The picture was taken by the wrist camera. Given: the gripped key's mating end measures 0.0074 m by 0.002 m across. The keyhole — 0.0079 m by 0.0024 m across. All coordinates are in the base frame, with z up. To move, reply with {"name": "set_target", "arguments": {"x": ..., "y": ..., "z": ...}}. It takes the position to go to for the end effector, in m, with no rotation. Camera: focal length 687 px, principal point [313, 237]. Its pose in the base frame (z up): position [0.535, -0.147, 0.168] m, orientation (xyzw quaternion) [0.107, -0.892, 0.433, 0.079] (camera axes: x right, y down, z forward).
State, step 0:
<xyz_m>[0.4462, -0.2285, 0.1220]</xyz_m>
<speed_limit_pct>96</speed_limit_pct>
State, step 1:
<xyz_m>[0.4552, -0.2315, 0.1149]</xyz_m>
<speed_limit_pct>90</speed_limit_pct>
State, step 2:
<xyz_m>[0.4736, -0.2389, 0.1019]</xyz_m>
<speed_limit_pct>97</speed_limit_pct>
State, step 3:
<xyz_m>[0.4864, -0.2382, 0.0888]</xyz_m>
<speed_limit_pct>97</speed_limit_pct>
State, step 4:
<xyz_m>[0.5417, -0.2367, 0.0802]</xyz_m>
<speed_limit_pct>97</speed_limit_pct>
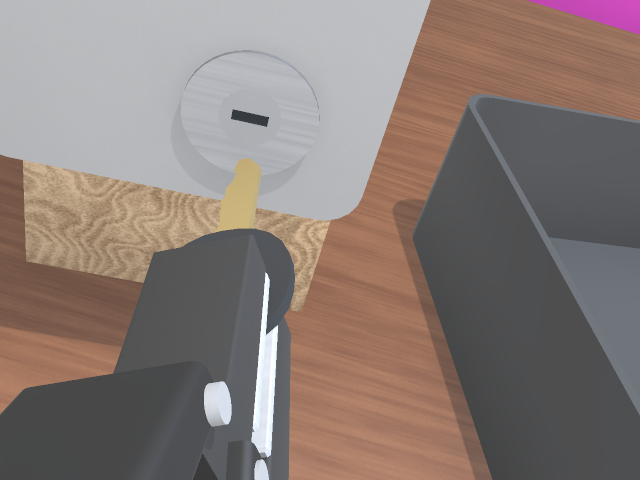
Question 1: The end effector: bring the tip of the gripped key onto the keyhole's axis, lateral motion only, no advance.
{"name": "set_target", "arguments": {"x": 0.5426, "y": -0.2366, "z": 0.0884}}

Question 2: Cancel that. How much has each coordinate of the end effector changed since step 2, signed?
[0.0681, 0.0022, -0.0217]

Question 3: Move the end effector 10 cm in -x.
{"name": "set_target", "arguments": {"x": 0.4417, "y": -0.2367, "z": 0.0802}}
